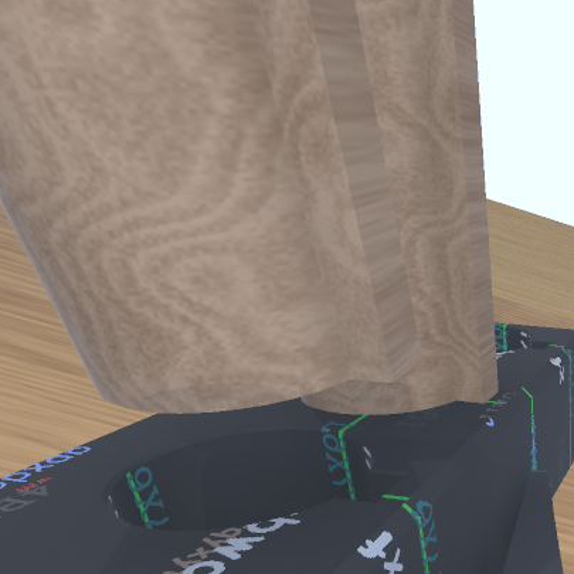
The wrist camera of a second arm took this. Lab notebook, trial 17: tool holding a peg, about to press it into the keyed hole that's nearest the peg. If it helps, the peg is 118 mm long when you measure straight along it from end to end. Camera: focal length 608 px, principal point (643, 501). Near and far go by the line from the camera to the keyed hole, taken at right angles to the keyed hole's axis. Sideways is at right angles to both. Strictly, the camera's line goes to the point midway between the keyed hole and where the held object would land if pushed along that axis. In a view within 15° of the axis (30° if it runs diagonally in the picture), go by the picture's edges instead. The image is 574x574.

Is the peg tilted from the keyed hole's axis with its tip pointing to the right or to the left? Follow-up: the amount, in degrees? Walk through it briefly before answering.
Tip at (252, 359)
30 mm back along its center line: (166, 117)
If it were straight, that would be at (188, 118)
The difference has a component of 22.6 px to the left
At about 10.1 px/mm, that's 22.6 / 10.1 = 2.2 mm
Its back end leans asin(2.2 / 30) = 4° that way, so its tip points to the right
So: 4° right

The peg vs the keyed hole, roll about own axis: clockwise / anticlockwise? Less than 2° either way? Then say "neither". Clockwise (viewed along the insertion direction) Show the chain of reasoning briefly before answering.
Across its tip, its midline runs from (120, 350) to (389, 368)
Matched to the keyed hole, that would run from (123, 349) to (387, 370)
So it's rolled about 1° anticlockwise
So: neither

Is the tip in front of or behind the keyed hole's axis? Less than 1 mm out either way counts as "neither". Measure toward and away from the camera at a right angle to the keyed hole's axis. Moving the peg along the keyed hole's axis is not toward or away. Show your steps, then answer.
Tip at (252, 359), keyed hole at (249, 469)
Gap along the axis ≈ 18.9 mm
Pushed straight in, it lands at (282, 474)
Its miss has a component of 10.6 px toward the viewer
Scale that way ≈ 2.53 px/mm
Offset = 10.6 / 2.53 = 4.2 mm
So: in front

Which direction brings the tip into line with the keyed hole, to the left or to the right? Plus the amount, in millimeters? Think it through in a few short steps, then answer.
Tip at (252, 359), keyed hole at (249, 469)
Gap along the axis ≈ 18.9 mm
Pushed straight in, it lands at (282, 474)
Its miss has a component of 30.0 px to the right
Scale that way ≈ 7.16 px/mm
Offset = 30.0 / 7.16 = 4.2 mm
So: 4.2 mm left

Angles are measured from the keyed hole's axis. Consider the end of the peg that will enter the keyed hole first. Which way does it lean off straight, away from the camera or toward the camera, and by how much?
Away from the camera, 3°
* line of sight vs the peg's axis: 72°
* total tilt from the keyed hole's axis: 5°
